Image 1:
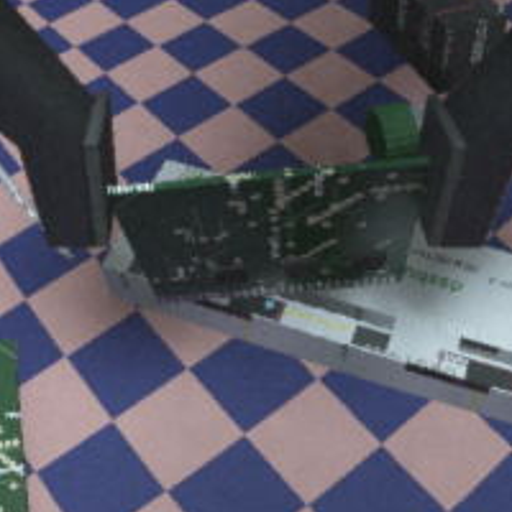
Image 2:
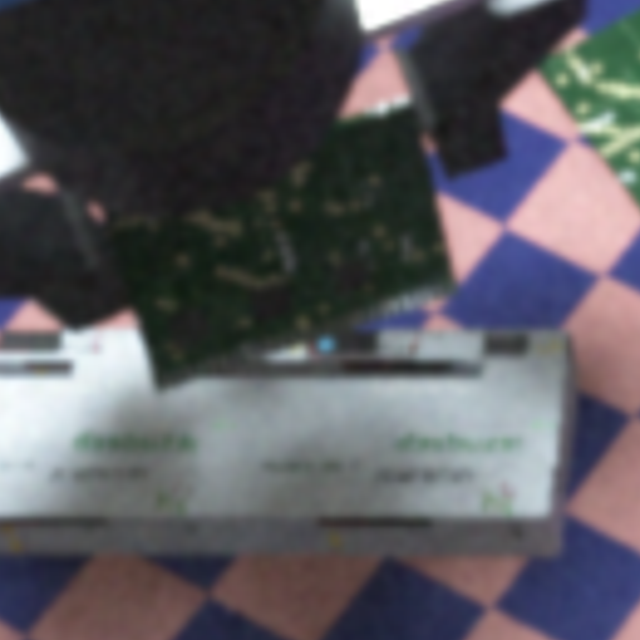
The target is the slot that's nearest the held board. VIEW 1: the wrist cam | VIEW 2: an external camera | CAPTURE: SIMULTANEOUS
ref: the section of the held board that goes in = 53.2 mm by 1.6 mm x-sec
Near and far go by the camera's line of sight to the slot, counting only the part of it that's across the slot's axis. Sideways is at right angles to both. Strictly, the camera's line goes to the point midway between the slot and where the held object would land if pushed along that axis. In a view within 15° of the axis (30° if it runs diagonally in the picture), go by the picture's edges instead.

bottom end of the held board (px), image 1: (279, 290)
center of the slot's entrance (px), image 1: (277, 288)
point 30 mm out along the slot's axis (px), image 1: (275, 204)
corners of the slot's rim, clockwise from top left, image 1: (170, 249), (396, 317), (392, 331), (163, 261)
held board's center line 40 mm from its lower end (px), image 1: (269, 197)
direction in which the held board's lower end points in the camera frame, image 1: [0.14, 0.46, 0.87]
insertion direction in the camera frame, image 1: [0.10, 0.61, 0.79]
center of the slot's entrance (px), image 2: (322, 369)
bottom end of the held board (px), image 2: (309, 340)
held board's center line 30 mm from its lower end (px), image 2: (276, 219)
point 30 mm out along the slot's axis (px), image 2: (290, 274)
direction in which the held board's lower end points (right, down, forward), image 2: [0.03, 0.72, 0.69]
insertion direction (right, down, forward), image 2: [0.00, 0.60, 0.80]
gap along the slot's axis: 4.5 mm
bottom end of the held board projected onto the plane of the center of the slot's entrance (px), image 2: (314, 354)
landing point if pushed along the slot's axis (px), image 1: (280, 301)

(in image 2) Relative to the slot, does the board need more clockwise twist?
Yes.

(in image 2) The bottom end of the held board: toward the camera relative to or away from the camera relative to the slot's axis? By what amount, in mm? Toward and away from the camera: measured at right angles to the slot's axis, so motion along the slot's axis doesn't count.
away, 3.5 mm

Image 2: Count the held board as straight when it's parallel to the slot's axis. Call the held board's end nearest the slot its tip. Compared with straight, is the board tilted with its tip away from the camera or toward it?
It's tilted with its tip toward the camera.

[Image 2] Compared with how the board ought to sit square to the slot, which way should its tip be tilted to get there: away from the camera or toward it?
Away from the camera
